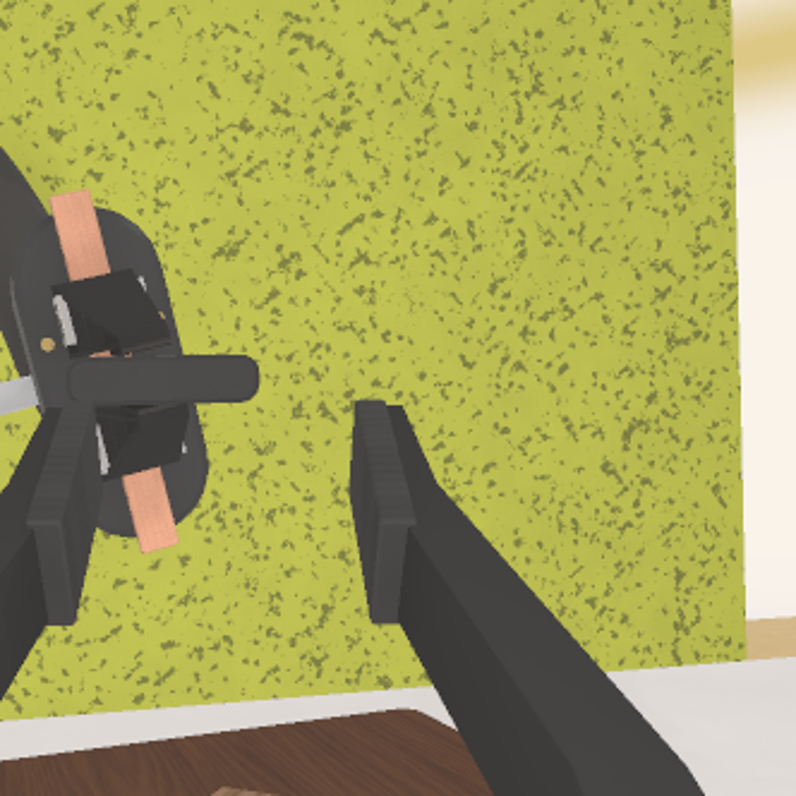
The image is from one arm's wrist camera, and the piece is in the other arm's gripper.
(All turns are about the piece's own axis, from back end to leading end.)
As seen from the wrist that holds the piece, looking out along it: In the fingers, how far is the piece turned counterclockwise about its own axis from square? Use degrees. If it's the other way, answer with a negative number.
12
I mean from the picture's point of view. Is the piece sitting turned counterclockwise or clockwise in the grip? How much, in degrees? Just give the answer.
clockwise, 12 degrees
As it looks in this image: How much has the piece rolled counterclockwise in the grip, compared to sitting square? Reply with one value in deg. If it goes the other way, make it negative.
-12
